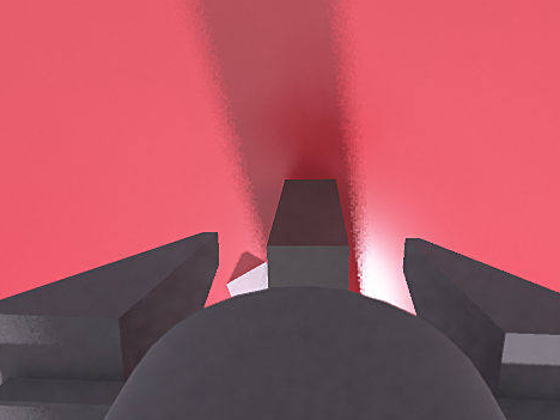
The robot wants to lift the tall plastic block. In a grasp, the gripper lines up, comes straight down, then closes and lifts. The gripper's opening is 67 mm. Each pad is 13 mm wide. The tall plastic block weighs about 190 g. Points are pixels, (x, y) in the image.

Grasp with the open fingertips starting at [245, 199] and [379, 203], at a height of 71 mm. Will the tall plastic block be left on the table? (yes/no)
no
